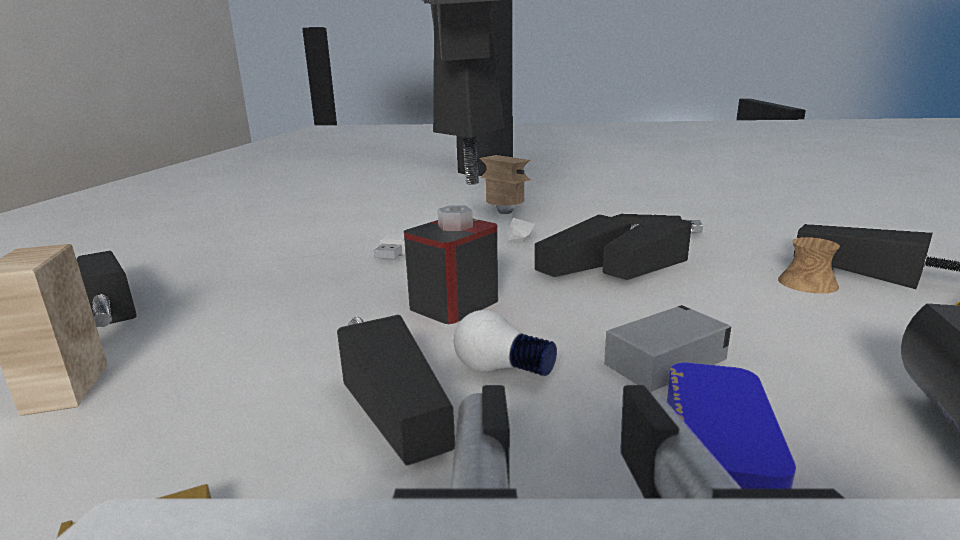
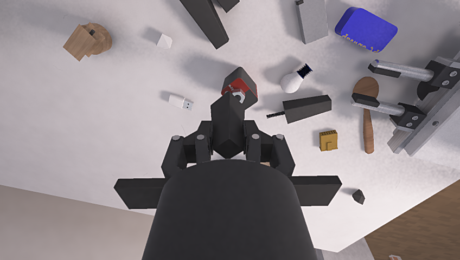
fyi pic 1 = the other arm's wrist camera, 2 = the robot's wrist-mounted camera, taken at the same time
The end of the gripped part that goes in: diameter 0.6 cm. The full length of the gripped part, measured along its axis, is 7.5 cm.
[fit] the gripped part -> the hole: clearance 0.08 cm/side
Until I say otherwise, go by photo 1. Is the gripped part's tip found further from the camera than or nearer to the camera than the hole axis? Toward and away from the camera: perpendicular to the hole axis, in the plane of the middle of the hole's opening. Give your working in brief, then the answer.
Photo 1: leading end at (472, 183), hole at (454, 209)
Photo 2: leading end at (227, 93), hole at (237, 98)
Let g be the gap along the axis, d the offset away from photo 1's camera, and s the offset to the right in photo 1
s ≈ 8.0 mm
In photo 1 it looks 11.0 mm out along the axis: 0.97 g + 0.25 d = 11.0
In photo 2 it looks -10.0 mm across the axis (right is positive): -1.0 d + 0.04 s = -10.0
Solving: g = 8.7 mm, d = 10.3 mm
=> Further
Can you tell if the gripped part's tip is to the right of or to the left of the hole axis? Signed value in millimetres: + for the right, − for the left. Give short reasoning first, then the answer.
Leading end at (472, 183), hole at (454, 209)
Gap along the axis ≈ 8.8 mm
Pushed straight in, it lands at (473, 202)
Its miss has a component of 18.4 px to the right
Scale that way ≈ 2.31 px/mm
Offset = 18.4 / 2.31 = 8.0 mm
=> 8.0
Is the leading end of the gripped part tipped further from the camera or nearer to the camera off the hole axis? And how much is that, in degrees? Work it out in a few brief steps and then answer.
If it were straight, the gripped part would be seen about 78° from end-on
It's seen about 73° from end-on
Its back end leans 78 - 73 = 5° nearer to the camera, so its leading end points further from the camera
=> Further, 5 degrees
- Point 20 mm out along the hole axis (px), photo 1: (452, 161)
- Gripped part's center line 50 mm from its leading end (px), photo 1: (464, 61)
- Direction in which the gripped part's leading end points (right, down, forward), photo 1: [0.06, 0.89, 0.44]
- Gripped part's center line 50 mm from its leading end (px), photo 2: (228, 126)
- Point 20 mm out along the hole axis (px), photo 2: (236, 108)
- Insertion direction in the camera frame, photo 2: [0.08, -0.60, 0.79]
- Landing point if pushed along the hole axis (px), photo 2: (228, 89)
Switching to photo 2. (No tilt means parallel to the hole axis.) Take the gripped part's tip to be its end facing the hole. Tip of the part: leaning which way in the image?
Left
